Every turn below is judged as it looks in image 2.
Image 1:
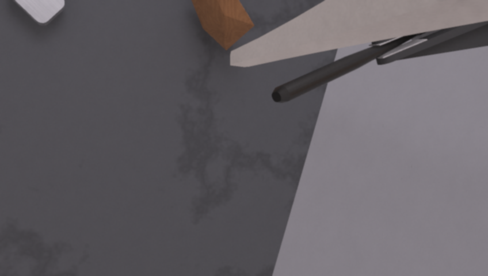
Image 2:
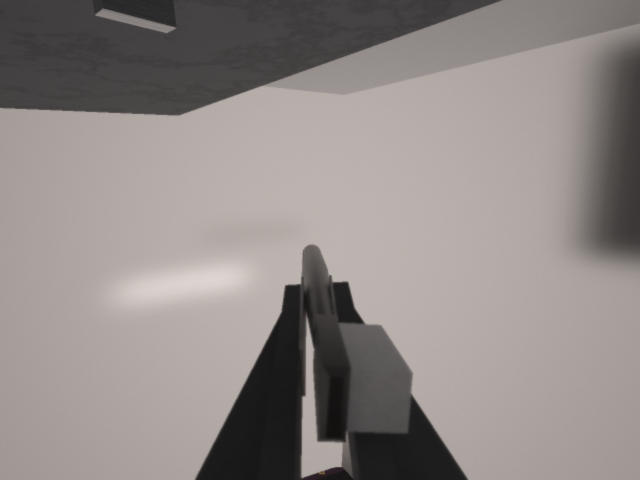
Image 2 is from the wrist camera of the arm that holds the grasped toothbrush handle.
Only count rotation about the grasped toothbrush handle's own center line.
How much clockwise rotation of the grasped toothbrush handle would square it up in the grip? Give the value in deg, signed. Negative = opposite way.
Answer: -7
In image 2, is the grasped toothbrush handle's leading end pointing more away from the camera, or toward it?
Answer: Away
